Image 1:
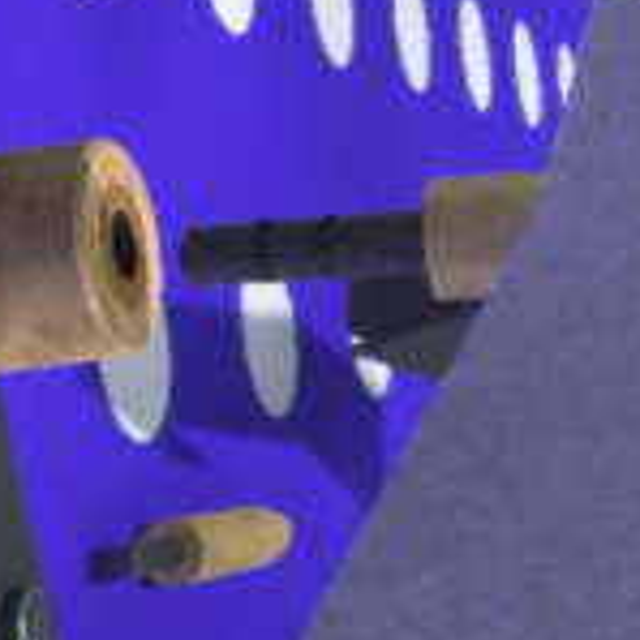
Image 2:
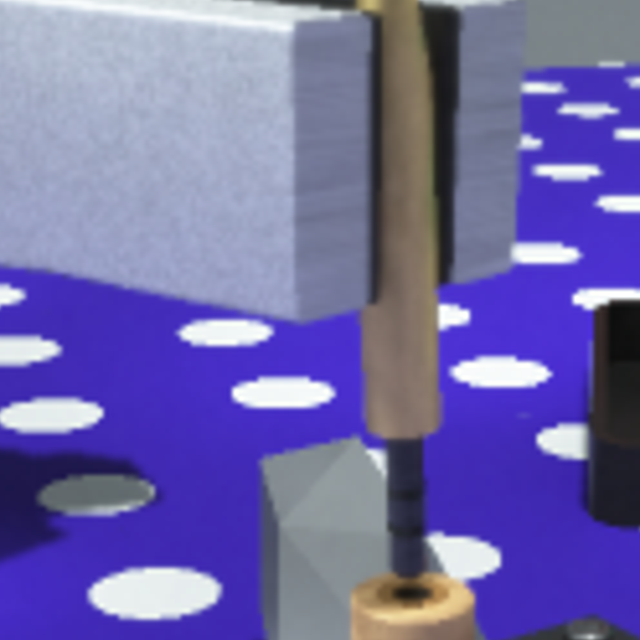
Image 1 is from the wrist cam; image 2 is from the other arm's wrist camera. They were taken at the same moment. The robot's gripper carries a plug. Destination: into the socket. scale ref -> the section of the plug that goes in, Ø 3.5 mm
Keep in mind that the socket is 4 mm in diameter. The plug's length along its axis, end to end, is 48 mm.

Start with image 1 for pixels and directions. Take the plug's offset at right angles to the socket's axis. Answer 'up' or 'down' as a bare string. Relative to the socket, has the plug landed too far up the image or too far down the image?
down
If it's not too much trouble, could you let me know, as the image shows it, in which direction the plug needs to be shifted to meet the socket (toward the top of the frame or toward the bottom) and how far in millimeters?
Toward the top of the frame, 1 mm
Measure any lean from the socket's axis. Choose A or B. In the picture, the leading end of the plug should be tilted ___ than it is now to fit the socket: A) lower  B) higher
A
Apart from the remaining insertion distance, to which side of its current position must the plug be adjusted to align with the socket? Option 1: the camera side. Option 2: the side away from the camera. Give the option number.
1
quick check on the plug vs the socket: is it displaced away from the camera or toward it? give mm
away from the camera, 2 mm
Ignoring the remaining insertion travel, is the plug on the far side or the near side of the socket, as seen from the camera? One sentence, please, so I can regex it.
It is on the far side.
